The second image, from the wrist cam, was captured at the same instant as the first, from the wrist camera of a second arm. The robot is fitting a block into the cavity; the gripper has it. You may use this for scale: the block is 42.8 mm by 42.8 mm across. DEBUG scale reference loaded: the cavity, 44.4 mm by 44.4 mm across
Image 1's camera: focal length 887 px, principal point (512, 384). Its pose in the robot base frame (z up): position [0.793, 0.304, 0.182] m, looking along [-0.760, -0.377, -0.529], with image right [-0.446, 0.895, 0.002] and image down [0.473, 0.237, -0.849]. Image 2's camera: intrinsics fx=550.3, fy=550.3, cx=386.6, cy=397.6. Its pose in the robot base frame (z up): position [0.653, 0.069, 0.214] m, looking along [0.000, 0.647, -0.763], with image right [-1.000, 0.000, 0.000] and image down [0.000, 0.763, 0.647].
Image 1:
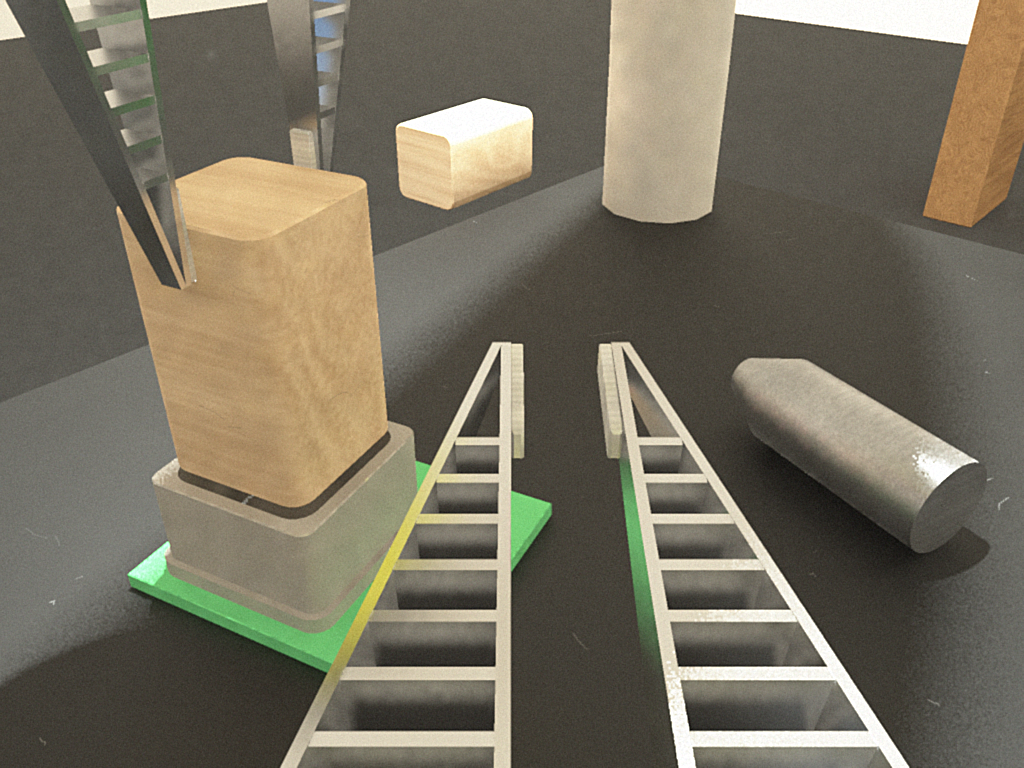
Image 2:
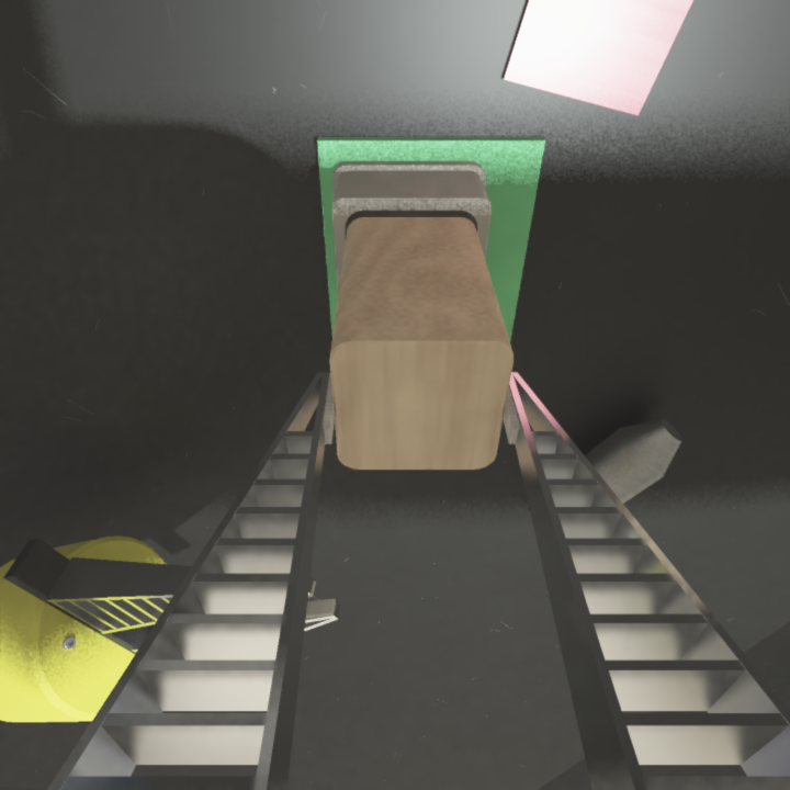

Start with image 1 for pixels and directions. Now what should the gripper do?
It's lined up and straight, so slide it straight in.
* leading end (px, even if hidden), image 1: (286, 445)
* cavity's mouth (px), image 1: (287, 453)
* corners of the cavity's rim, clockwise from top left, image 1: (166, 475), (275, 394), (399, 432), (302, 525)
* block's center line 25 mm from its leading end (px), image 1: (273, 366)
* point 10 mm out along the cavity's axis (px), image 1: (282, 423)
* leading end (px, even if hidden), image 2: (410, 276)
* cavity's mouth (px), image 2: (409, 272)
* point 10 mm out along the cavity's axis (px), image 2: (410, 286)
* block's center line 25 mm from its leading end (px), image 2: (412, 314)
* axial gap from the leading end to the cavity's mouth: 0.27 cm
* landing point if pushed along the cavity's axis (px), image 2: (409, 272)
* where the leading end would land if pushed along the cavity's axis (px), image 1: (288, 453)
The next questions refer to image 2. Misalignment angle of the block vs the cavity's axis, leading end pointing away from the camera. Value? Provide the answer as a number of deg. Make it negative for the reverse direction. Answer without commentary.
0
